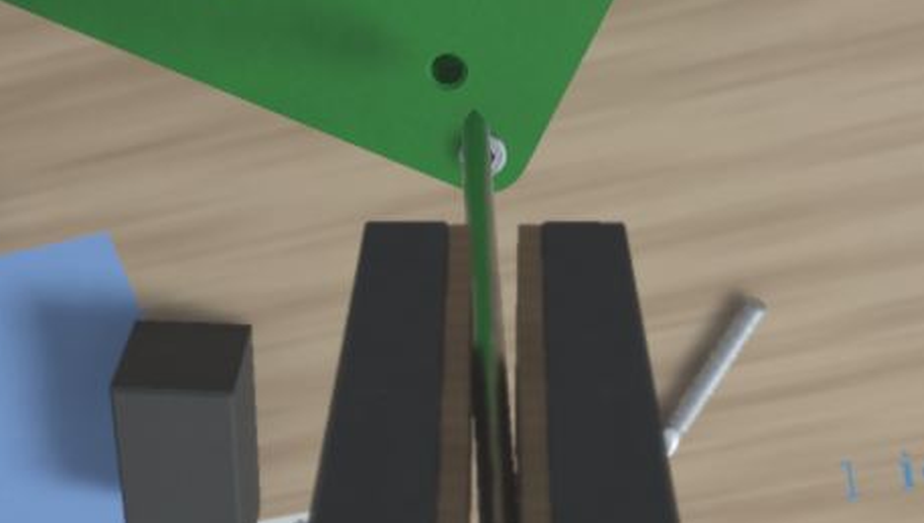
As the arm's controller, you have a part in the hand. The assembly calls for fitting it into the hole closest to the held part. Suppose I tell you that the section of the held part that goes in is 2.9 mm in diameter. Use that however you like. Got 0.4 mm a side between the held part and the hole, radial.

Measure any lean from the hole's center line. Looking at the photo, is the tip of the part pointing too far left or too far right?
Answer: It's pointing too far left.
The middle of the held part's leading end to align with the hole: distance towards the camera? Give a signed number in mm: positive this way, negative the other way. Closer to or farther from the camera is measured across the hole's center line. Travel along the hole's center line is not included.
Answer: 0.8
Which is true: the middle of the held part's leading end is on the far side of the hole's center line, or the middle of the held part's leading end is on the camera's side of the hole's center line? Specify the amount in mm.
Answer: far side, 0.8 mm
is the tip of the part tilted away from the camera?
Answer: no
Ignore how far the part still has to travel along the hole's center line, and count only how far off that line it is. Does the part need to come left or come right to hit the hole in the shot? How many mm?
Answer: Left, 3.2 mm
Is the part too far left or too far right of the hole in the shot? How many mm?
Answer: Right, 3.2 mm
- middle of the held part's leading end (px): (473, 110)
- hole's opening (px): (446, 71)
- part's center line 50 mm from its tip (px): (490, 384)
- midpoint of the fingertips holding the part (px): (494, 315)
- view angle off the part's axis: 26.1°
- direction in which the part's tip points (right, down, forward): [-0.02, -0.57, 0.82]
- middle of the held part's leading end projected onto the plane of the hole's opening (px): (474, 79)
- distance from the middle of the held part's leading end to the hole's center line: 3.3 mm
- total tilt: 3.2°
